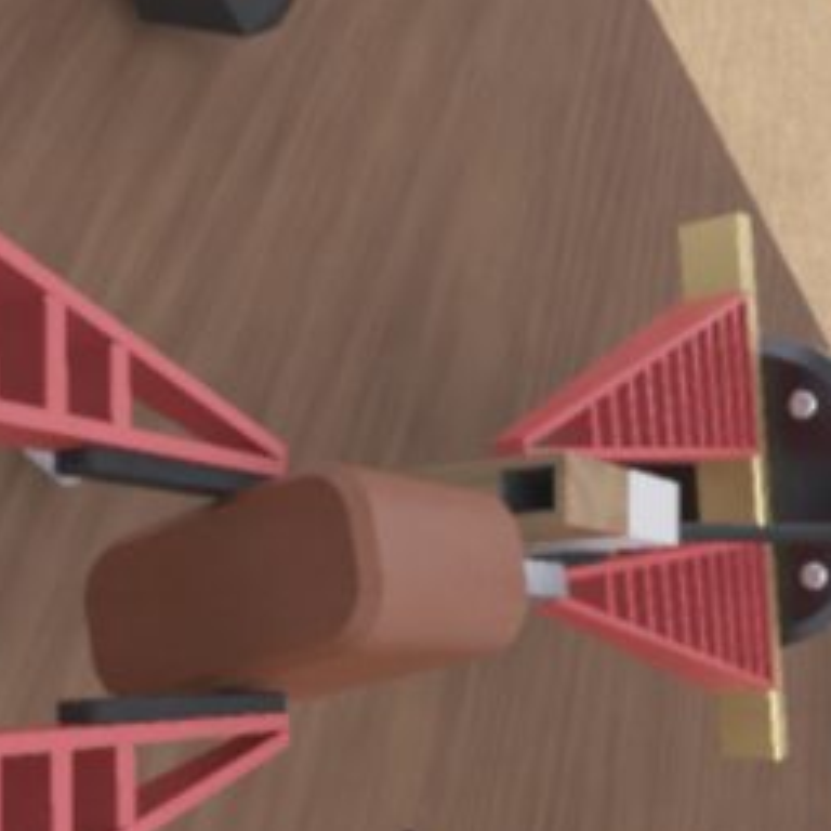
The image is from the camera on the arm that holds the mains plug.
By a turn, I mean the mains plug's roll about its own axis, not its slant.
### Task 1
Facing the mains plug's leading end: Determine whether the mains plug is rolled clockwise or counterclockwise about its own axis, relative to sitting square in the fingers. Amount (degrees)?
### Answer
Clockwise, 10°
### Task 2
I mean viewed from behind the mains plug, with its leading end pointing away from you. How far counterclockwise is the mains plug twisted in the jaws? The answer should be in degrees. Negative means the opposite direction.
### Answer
10
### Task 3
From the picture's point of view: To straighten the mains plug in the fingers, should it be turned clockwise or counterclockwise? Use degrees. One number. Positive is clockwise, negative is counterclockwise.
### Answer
10
